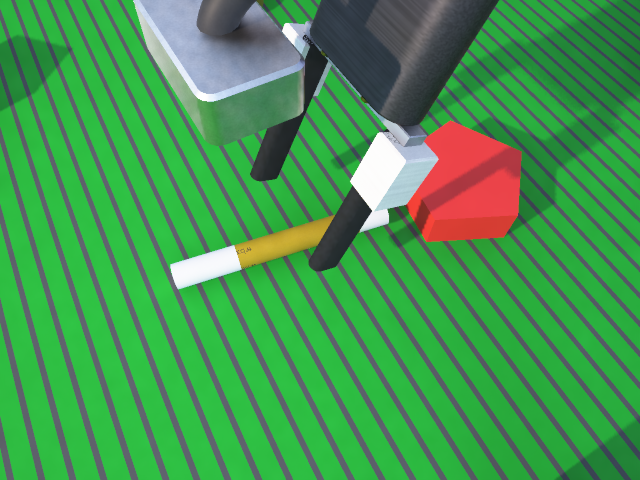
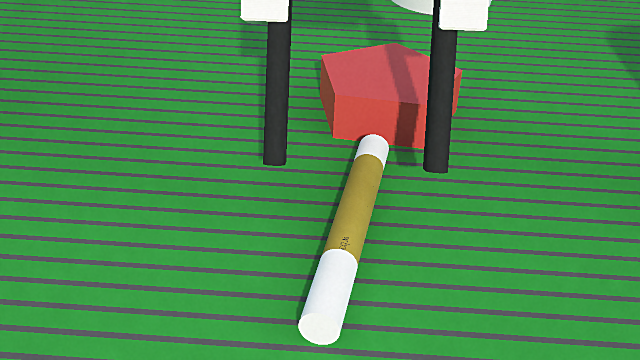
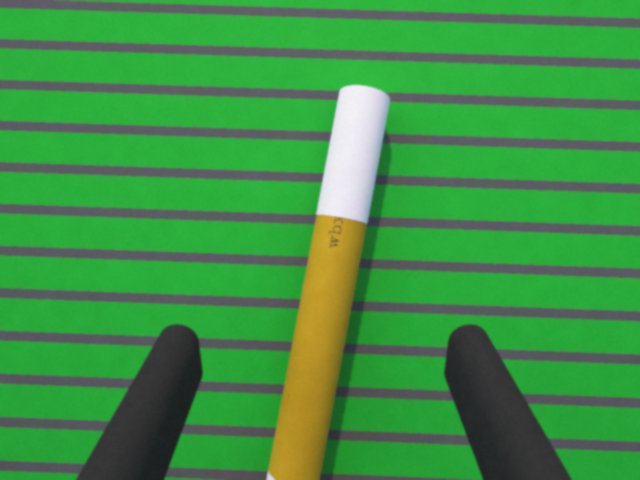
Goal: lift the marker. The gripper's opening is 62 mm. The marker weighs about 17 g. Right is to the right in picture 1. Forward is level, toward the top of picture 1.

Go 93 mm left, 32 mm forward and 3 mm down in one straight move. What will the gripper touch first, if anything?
Nothing
